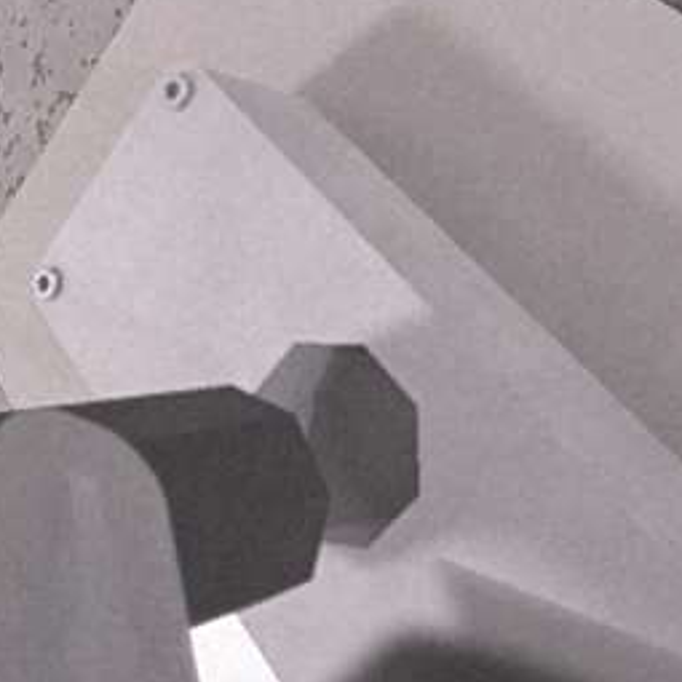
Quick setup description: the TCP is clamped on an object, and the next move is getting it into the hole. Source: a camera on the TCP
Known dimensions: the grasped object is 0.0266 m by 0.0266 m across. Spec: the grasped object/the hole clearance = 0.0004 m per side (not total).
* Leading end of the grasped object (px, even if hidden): (246, 492)
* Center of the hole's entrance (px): (329, 442)
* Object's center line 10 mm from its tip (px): (195, 505)
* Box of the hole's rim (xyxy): [250, 342, 419, 547]
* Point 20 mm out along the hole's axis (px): (241, 453)
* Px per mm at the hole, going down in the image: 7.4
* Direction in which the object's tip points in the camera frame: [0.71, 0.04, 0.70]
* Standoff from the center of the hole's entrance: 12 mm
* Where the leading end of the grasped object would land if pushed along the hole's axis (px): (298, 483)
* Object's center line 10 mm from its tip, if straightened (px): (198, 501)
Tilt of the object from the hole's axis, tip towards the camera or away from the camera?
Towards
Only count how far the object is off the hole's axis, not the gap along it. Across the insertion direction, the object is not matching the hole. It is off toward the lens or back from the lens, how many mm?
Back from the lens, 6 mm.
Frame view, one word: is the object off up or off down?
down
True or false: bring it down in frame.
False
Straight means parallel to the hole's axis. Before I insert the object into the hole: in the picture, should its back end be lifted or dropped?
Lifted
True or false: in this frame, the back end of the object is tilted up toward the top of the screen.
False
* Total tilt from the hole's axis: 4.0 deg
